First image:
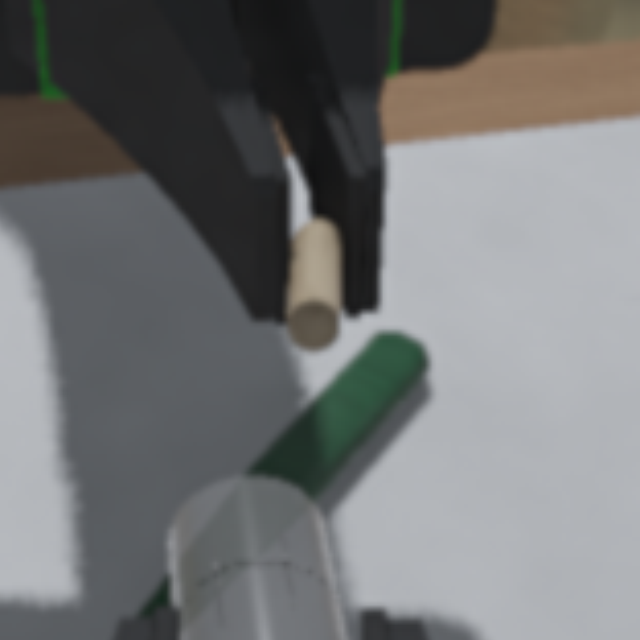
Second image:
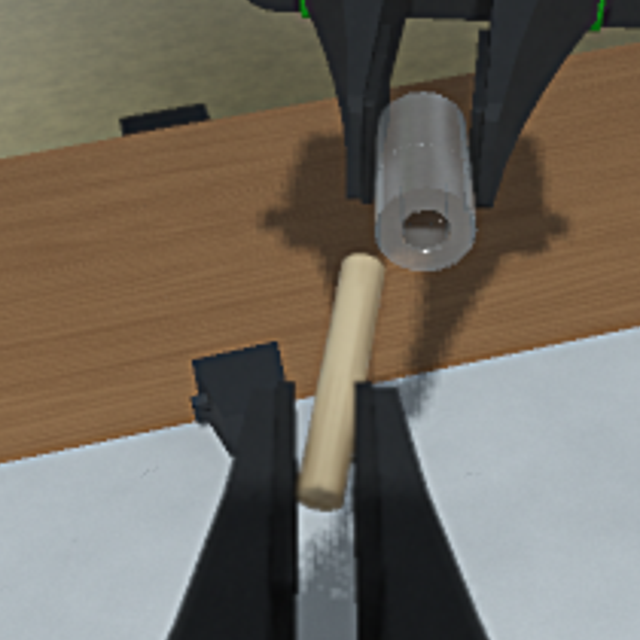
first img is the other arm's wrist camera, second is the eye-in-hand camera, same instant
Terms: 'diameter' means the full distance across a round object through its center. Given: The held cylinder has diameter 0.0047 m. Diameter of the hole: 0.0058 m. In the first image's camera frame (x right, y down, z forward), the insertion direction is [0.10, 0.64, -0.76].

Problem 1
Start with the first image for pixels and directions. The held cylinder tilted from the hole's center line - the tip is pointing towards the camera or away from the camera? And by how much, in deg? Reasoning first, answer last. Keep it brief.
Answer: Tip at (314, 326)
20 mm back along its center line: (315, 264)
If it were straight, that would be at (289, 216)
The difference has a component of 48.2 px away from the camera
At about 9.36 px/mm, that's 48.2 / 9.36 = 5.1 mm
Its rear end leans asin(5.1 / 20) = 15° that way, so its tip points towards the camera
=> towards, 15 degrees
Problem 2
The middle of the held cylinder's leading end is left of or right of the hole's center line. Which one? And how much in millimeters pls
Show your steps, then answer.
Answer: Tip at (314, 326), hole at (247, 539)
Gap along the axis ≈ 18.6 mm
Pushed straight in, it lands at (342, 453)
Its miss has a component of 109.4 px right
Scale that way ≈ 12.78 px/mm
Offset = 109.4 / 12.78 = 8.6 mm
=> right, 8.6 mm
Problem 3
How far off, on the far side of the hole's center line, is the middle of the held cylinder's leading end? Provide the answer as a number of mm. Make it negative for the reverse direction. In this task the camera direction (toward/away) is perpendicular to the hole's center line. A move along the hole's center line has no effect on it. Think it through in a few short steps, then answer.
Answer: The first image: tip at (314, 326), hole at (247, 539)
The second image: tip at (363, 268), hole at (425, 231)
Let g be the gap along the axis, d the offset away from the first image's camera, and s the offset to the right in the first image
s ≈ 8.6 mm
In the first image it looks 17.2 mm out along the axis: 0.63 g - 0.78 d + 0.04 s = 17.2
In the second image it looks 3.6 mm out along the axis: 0.57 g + 0.8 d - 0.19 s = 3.6
Solving: g = 18.5 mm, d = -6.7 mm
=> -6.7
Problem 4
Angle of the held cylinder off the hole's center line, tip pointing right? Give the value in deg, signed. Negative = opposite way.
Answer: -5
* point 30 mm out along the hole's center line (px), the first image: (219, 340)
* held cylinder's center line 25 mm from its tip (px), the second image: (325, 469)
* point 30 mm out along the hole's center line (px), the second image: (432, 396)
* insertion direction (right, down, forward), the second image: [0.05, -0.66, 0.75]
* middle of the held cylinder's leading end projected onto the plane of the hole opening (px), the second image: (365, 175)
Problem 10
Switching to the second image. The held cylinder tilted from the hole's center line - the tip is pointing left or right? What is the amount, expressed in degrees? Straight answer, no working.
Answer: right, 8 degrees
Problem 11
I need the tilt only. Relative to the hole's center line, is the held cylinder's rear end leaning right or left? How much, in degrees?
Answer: left, 8 degrees
